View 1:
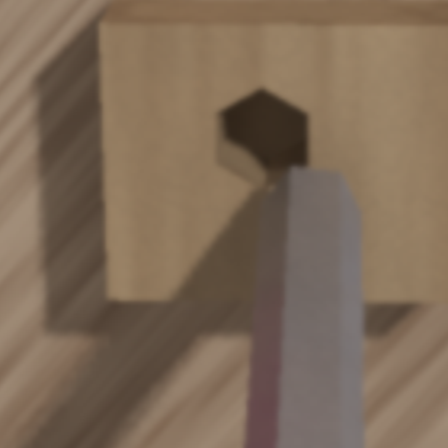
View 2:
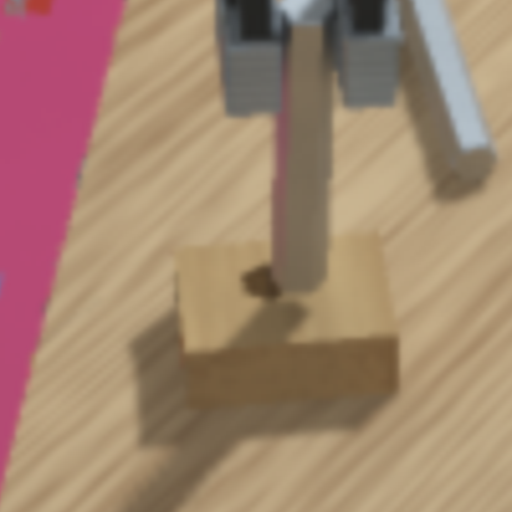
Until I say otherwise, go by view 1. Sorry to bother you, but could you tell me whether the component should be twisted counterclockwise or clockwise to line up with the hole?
Clockwise

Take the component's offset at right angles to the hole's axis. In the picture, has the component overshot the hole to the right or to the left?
It has overshot to the right.

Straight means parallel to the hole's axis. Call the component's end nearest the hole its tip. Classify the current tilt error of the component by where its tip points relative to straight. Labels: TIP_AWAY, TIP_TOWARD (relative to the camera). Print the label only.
TIP_TOWARD

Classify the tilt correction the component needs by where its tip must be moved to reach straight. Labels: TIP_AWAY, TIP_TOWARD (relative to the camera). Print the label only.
TIP_AWAY

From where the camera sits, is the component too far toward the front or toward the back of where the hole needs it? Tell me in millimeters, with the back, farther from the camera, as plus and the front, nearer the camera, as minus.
+4.2 mm

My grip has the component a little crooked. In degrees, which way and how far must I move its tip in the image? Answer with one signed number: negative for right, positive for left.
-3°
